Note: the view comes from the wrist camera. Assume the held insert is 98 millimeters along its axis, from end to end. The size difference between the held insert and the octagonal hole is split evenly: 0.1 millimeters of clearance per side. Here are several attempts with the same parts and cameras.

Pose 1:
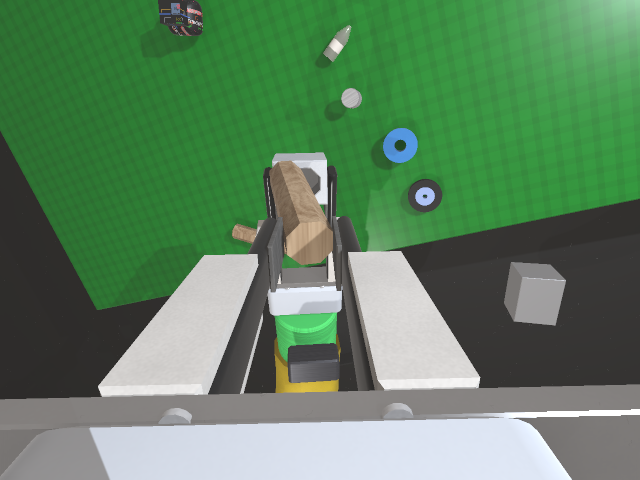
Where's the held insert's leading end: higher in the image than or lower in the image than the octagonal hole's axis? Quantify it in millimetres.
higher, 6.7 mm
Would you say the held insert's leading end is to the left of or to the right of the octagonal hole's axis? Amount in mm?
left, 13.5 mm
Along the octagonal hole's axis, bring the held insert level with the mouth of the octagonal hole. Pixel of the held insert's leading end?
[285, 175]
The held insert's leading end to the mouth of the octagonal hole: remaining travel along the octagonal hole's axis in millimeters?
Can't tell exactly from nearly end-on: about 0 to 12 mm. A look from the side would settle it.

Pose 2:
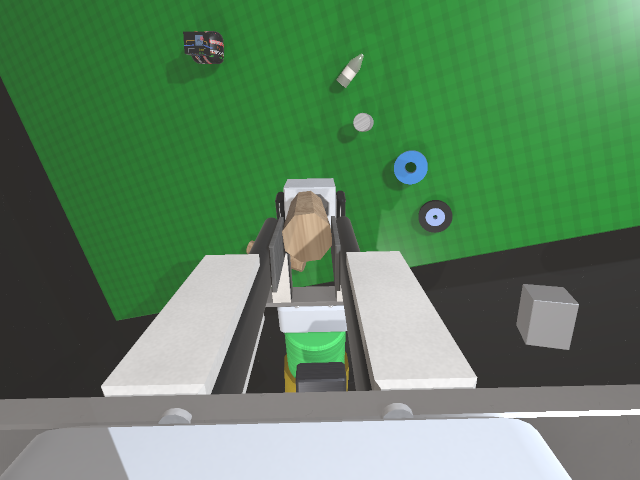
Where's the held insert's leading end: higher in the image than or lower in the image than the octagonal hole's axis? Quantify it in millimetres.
higher, 4.5 mm
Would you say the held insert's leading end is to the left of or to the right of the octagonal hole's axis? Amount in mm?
left, 5.4 mm
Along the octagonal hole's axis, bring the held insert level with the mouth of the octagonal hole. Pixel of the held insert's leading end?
[306, 203]
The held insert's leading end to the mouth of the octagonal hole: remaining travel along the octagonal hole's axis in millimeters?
Can't tell exactly at this size: about 0 to 17 mm. A closer look would settle it.

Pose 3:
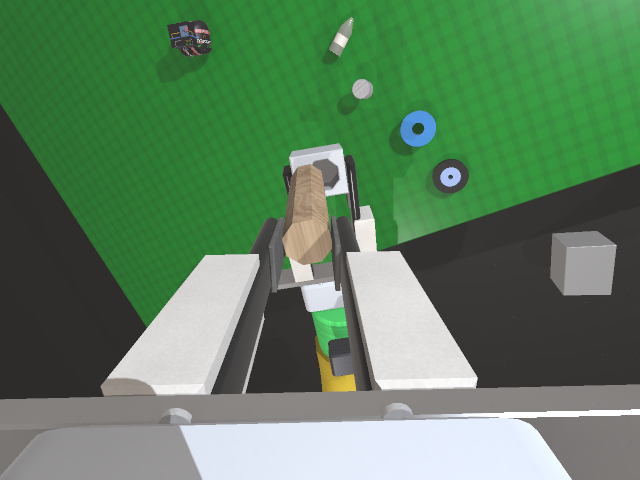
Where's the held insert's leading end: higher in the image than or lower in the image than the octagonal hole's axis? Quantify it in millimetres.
lower, 2.0 mm
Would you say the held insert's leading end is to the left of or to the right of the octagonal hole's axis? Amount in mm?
left, 11.7 mm
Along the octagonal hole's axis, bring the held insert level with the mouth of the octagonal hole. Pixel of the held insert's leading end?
[307, 178]
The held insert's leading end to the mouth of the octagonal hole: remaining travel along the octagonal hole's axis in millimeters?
Can't tell exactly from nearly end-on: about 0 to 15 mm. A look from the side would settle it.

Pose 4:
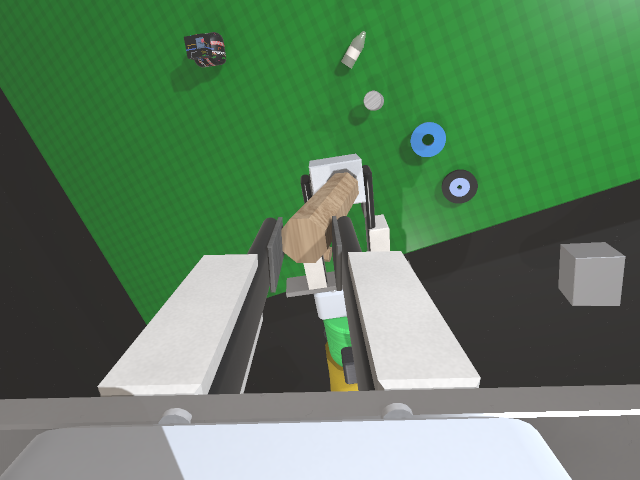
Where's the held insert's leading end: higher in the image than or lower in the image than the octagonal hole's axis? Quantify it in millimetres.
0.0 mm
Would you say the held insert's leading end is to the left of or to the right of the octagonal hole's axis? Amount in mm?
0.0 mm
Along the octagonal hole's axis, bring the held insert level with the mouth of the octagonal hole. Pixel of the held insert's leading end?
[341, 185]
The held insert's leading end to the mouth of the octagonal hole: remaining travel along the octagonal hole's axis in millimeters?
Can't tell exactly from nearly end-on: about 0 to 20 mm. A look from the side would settle it.

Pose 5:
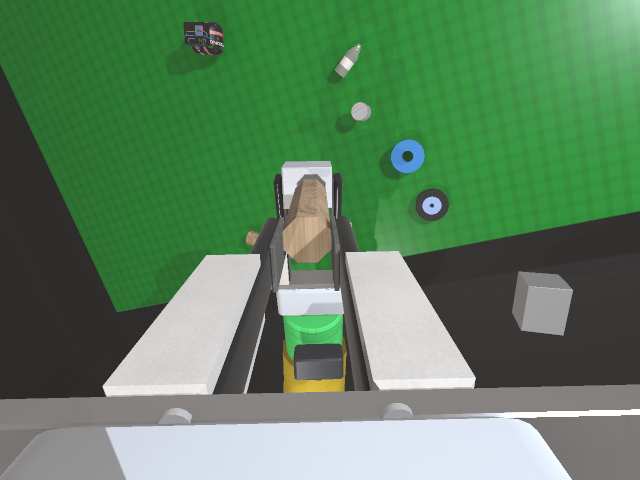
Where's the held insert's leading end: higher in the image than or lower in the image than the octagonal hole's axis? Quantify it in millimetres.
0.0 mm
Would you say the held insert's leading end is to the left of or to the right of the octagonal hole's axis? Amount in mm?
0.0 mm
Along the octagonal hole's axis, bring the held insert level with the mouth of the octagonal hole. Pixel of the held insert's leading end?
[311, 189]
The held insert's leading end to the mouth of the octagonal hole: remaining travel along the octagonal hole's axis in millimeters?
Can't tell exactly from nearly end-on: about 1 to 29 mm. A look from the side would settle it.

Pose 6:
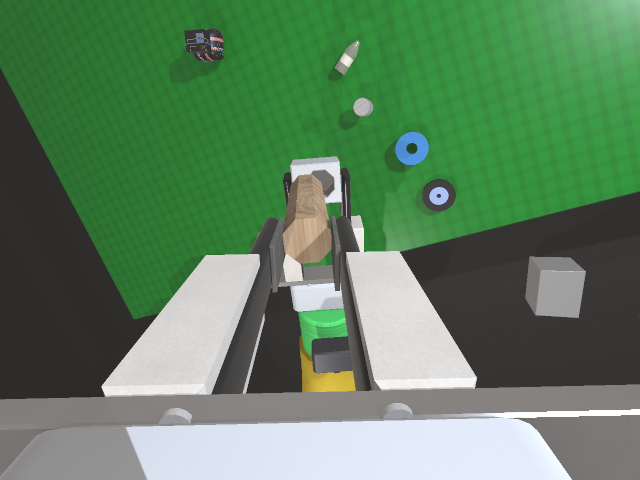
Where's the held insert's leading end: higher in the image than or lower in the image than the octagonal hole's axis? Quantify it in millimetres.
higher, 1.4 mm
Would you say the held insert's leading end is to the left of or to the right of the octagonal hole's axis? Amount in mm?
left, 10.2 mm
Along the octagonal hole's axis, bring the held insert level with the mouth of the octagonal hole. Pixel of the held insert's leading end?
[307, 182]
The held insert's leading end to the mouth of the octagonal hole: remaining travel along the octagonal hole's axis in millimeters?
Can't tell exactly from nearly end-on: about 7 to 36 mm. A look from the side would settle it.
